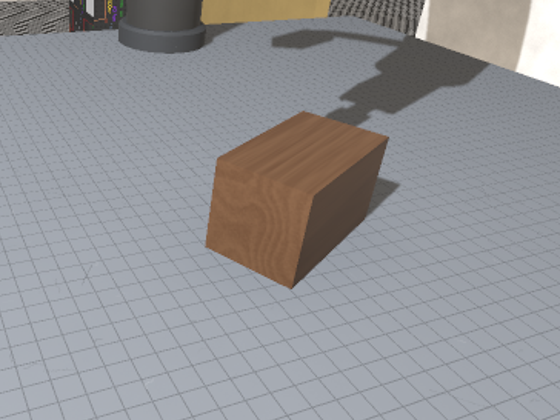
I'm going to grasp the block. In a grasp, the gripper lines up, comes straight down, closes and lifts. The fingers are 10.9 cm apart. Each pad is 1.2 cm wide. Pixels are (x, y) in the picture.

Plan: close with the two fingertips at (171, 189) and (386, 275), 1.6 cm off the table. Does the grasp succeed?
Yes
